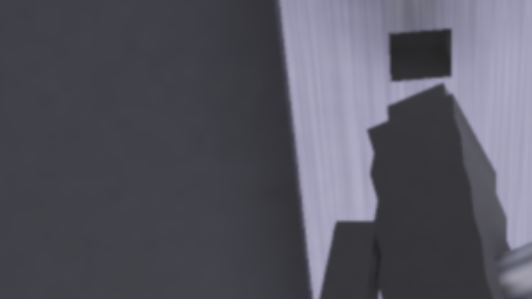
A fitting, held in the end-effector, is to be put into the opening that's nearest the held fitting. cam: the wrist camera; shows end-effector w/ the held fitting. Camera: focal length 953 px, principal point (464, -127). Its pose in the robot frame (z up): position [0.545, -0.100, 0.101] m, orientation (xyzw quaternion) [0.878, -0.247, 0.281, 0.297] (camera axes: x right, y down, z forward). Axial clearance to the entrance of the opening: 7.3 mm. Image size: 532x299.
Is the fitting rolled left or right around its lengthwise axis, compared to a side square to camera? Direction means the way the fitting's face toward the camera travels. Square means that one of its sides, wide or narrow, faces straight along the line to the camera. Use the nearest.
left
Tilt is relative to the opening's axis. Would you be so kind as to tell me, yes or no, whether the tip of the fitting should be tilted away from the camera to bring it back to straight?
No
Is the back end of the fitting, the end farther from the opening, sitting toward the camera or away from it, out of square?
Toward the camera
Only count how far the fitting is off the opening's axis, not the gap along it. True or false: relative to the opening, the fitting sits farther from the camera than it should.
True
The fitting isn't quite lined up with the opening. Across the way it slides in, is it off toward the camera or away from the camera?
away
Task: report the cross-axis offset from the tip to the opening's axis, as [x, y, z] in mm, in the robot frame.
[1.4, 3.8, 0.0]
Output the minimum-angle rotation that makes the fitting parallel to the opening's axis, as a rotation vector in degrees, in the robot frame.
[3, -1, 2]
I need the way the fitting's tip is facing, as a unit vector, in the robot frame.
[0.47, -0.24, -0.85]
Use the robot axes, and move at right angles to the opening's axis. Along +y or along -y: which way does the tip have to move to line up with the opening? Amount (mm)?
3.8 mm +y
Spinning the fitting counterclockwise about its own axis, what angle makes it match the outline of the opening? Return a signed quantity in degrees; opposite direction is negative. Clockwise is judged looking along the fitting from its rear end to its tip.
-22
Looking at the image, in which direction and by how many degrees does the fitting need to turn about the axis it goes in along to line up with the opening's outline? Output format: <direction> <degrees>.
clockwise 22
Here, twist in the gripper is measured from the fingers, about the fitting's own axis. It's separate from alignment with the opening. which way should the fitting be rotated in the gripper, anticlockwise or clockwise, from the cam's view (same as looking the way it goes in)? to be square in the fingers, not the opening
clockwise
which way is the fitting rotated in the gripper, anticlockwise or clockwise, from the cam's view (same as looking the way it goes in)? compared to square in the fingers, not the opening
anticlockwise
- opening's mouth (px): (420, 55)
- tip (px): (427, 114)
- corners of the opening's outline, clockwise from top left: (388, 33), (452, 28), (452, 77), (390, 82)
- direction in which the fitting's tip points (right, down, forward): [-0.14, -0.44, 0.89]
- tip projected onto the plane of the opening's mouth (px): (422, 77)
